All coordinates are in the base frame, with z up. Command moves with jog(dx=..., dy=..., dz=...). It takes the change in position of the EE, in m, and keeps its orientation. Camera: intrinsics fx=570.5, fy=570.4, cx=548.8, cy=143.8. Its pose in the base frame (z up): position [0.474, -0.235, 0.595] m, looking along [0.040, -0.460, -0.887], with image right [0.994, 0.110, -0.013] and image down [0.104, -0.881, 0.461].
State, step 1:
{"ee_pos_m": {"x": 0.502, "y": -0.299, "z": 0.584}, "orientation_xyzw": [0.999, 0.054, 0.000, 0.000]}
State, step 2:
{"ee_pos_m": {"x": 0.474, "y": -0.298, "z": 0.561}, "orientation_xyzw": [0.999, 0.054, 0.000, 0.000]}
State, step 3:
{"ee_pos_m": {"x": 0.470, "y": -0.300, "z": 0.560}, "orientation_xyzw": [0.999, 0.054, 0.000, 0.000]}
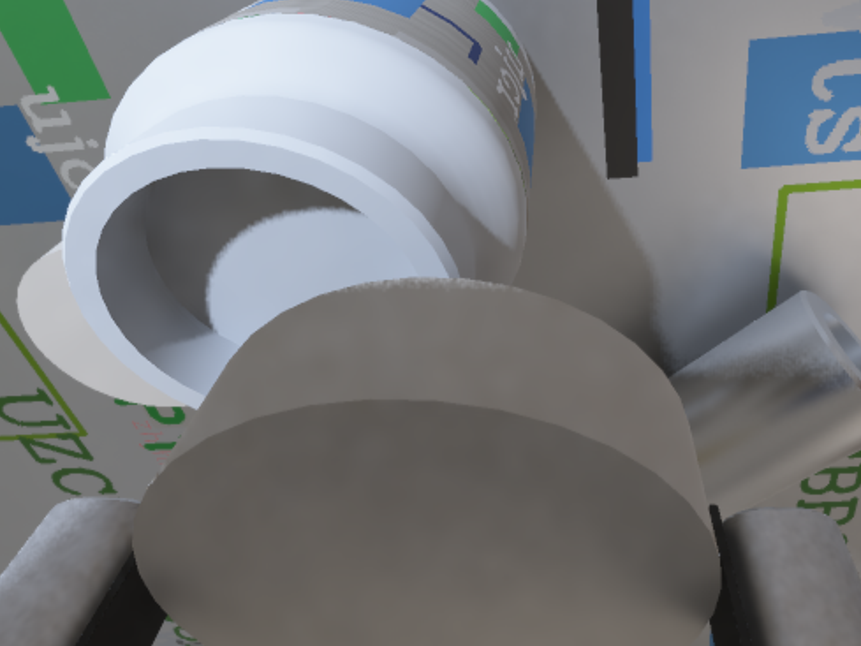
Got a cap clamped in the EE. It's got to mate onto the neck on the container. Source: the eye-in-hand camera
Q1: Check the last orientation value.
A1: [0.999, 0.054, 0.000, 0.000]

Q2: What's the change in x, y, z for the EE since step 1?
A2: {"x": -0.032, "y": -0.001, "z": -0.024}
